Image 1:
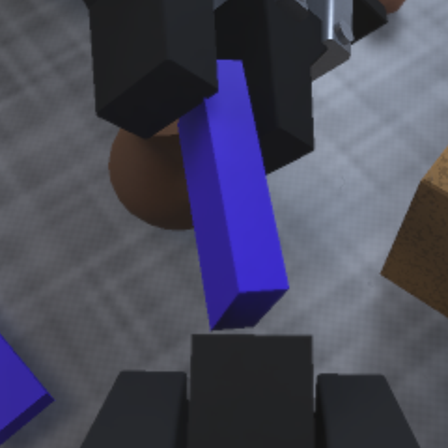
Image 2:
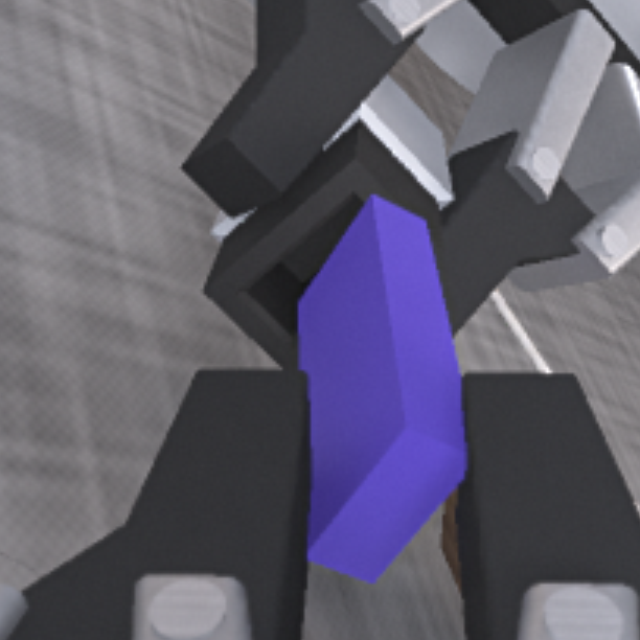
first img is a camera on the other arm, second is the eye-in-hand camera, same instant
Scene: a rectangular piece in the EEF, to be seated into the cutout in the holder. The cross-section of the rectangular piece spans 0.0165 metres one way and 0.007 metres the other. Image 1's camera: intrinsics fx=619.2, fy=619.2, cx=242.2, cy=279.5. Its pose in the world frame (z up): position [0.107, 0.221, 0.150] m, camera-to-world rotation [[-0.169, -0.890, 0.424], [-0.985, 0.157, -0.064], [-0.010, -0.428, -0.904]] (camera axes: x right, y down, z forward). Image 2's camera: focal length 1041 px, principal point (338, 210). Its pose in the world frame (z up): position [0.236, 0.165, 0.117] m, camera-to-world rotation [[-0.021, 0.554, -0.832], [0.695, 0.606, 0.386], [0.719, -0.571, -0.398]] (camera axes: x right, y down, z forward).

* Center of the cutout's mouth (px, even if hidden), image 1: (251, 352)
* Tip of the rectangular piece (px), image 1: (247, 311)
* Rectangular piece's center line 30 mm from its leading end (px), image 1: (214, 133)
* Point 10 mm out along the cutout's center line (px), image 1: (252, 287)
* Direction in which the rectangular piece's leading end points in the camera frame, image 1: [0.17, 0.92, -0.34]
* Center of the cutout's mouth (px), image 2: (321, 272)
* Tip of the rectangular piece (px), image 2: (360, 262)
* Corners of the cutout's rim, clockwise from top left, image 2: (244, 293), (353, 200), (401, 250), (291, 340)
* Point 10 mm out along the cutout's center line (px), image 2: (316, 308)
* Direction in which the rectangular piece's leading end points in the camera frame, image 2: [-0.04, -0.50, 0.86]
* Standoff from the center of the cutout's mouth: 0.48 cm
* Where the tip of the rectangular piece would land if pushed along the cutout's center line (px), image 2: (361, 246)
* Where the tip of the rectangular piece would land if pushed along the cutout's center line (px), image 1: (246, 344)

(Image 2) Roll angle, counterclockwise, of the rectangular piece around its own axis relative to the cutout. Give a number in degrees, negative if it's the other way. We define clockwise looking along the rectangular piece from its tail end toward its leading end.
16.9

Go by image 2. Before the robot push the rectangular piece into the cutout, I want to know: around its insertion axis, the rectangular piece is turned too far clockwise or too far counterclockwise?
Too far counterclockwise

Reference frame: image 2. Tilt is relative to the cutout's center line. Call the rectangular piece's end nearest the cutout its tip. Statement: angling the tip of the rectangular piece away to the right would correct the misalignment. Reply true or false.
true

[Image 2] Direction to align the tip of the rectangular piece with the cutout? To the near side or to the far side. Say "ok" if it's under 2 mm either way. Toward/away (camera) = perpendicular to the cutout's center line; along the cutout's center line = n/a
Far side

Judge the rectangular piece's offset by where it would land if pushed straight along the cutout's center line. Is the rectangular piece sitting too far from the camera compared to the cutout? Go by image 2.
No

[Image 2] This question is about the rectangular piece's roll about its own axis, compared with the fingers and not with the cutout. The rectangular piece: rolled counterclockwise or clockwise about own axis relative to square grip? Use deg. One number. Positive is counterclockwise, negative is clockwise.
-31.4

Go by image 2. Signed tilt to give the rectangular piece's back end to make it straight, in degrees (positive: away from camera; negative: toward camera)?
-9.4°

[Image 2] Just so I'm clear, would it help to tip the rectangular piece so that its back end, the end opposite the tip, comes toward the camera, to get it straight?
Yes
